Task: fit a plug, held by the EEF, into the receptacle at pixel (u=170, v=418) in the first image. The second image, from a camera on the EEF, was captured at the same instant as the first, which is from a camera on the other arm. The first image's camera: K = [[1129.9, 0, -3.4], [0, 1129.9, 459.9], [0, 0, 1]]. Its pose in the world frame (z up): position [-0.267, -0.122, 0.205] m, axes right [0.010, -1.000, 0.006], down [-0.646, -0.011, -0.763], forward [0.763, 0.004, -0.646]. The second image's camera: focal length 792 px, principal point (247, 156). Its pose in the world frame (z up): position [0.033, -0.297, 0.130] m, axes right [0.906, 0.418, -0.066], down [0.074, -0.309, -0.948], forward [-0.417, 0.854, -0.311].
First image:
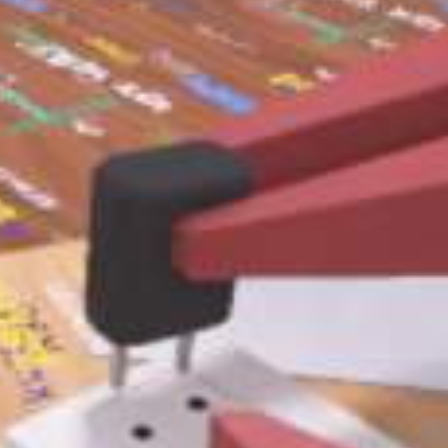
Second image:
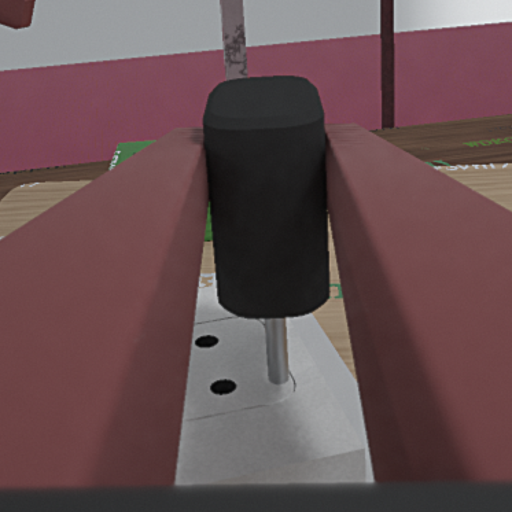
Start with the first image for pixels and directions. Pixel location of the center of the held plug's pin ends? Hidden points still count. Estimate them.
(149, 378)
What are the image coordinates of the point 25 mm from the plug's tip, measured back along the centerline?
(159, 294)
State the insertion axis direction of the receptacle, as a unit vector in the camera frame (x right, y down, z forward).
[-0.01, 0.76, 0.65]
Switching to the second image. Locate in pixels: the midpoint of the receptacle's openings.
(214, 363)
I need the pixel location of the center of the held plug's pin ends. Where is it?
(277, 354)
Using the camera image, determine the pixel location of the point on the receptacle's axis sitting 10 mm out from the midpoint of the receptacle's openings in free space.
(210, 323)
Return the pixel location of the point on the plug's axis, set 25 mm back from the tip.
(271, 251)
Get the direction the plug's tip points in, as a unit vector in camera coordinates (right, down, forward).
[0.06, 0.95, 0.31]
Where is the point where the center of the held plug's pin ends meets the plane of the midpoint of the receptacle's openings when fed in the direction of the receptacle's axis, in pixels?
(278, 364)
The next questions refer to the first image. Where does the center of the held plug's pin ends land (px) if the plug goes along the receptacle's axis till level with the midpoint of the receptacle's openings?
(148, 385)
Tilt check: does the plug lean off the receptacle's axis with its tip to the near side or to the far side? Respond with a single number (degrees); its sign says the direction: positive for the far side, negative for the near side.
0
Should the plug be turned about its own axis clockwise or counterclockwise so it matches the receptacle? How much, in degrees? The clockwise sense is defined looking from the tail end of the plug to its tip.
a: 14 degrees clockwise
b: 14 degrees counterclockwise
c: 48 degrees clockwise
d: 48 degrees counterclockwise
b
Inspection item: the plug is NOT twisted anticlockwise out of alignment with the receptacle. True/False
True
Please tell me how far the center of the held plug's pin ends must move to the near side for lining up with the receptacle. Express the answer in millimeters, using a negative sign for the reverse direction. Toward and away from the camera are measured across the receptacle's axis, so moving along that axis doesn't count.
12.7
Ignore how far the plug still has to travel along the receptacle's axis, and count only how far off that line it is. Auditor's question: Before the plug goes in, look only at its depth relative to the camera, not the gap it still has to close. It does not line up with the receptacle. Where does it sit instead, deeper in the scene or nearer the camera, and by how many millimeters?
Deeper in the scene, 12.7 mm
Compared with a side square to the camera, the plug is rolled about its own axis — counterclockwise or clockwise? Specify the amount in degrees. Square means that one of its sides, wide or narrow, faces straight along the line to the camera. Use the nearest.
33 degrees counterclockwise
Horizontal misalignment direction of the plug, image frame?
left
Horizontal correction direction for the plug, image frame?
right
